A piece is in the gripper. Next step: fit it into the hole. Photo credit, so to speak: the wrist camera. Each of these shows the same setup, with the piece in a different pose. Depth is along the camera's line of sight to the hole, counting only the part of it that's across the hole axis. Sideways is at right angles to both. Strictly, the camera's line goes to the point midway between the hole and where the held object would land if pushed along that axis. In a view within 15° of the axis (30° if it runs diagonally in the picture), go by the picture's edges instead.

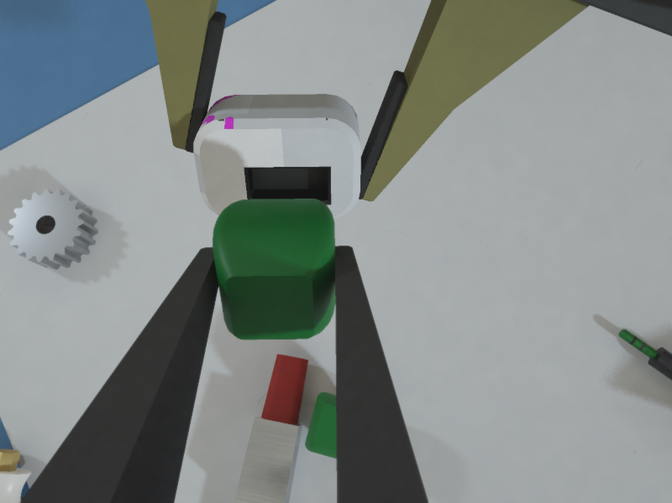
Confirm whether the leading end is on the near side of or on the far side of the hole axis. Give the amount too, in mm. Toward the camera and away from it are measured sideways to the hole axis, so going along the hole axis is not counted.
0.0 mm

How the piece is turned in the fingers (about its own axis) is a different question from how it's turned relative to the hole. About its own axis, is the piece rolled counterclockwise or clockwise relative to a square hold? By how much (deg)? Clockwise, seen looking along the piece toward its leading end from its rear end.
0°

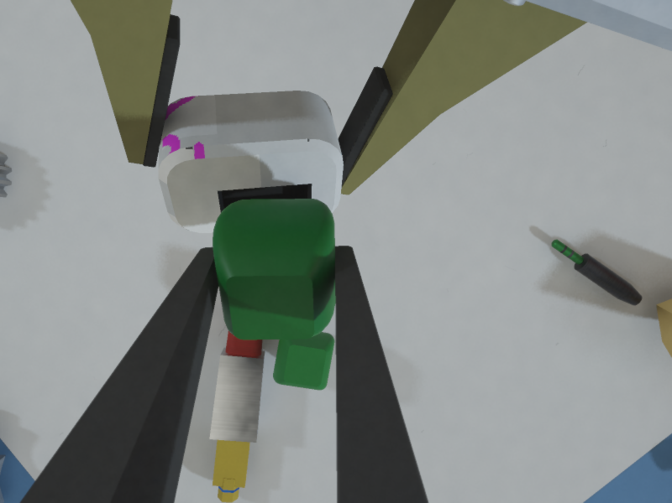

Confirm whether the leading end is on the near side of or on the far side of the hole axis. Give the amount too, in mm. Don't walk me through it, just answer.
Far side, 0.2 mm

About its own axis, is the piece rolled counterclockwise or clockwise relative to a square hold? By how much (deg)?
0°

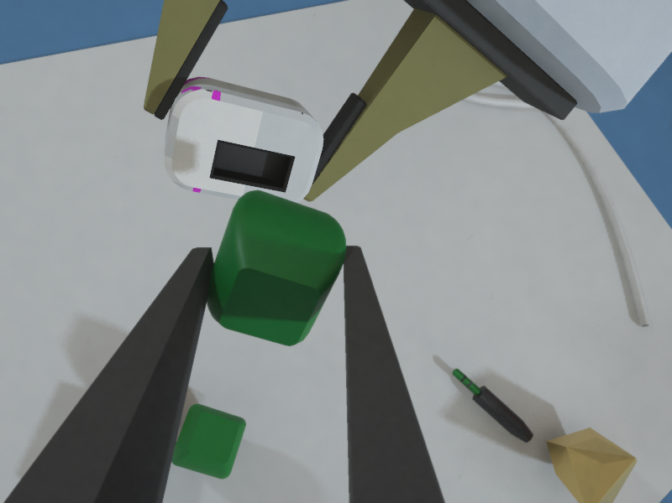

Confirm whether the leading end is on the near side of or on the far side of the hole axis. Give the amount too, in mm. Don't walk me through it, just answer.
Far side, 2.4 mm

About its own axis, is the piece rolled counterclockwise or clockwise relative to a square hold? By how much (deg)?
Clockwise, 22°

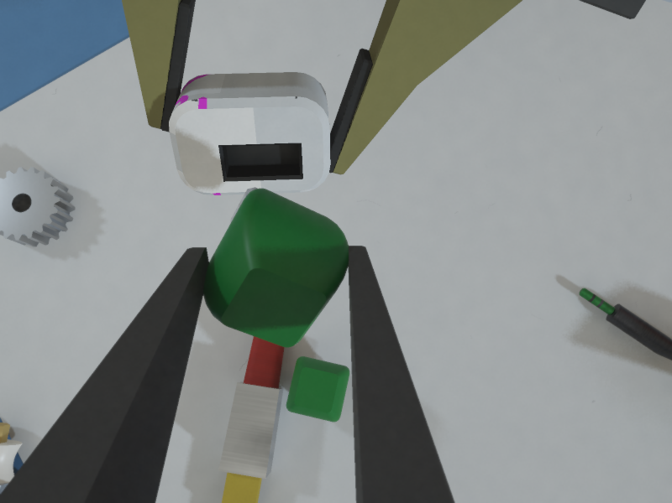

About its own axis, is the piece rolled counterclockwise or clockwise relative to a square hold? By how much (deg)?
Clockwise, 30°

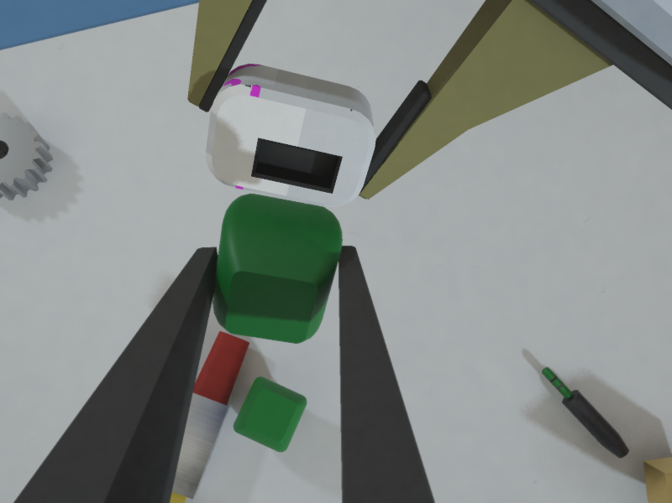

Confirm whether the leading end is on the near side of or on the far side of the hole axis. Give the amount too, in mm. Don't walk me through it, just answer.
Far side, 3.6 mm

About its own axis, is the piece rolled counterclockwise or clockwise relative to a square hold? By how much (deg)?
Clockwise, 13°

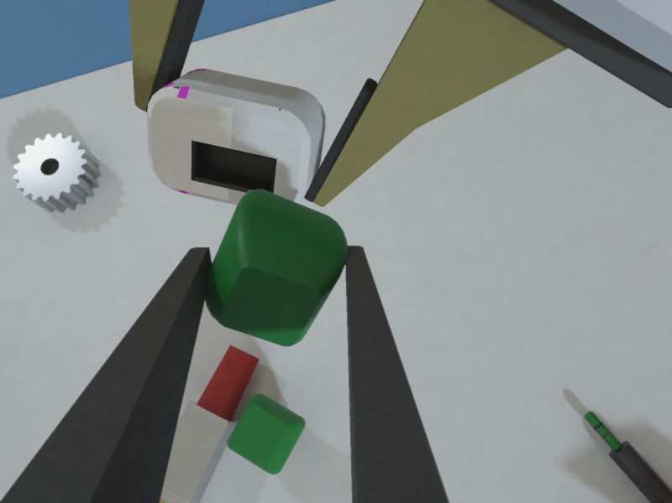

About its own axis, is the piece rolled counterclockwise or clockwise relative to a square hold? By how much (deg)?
Clockwise, 26°

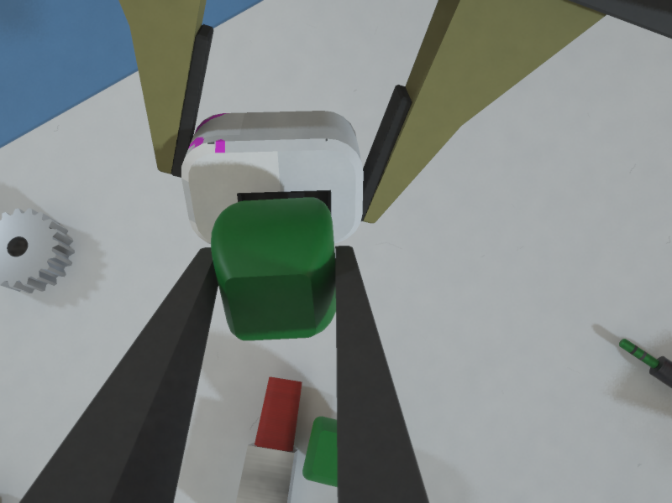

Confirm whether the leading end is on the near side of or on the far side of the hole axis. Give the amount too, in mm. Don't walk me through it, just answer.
0.0 mm

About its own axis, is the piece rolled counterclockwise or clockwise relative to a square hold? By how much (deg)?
Counterclockwise, 3°

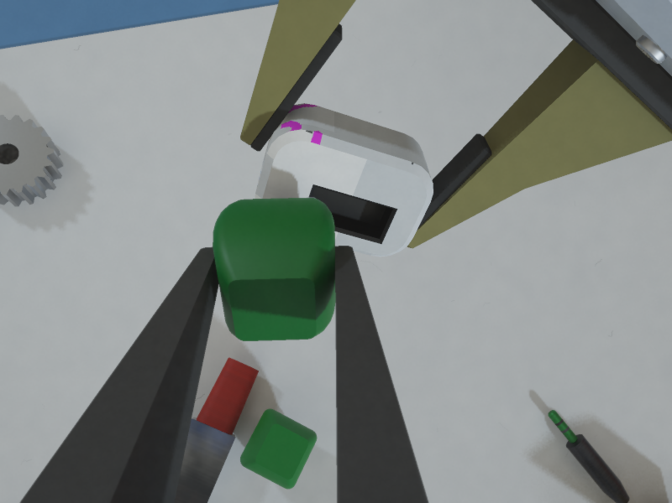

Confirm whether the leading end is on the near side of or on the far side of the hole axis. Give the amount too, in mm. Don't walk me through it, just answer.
Near side, 2.7 mm

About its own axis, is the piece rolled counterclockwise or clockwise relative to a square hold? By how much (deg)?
0°
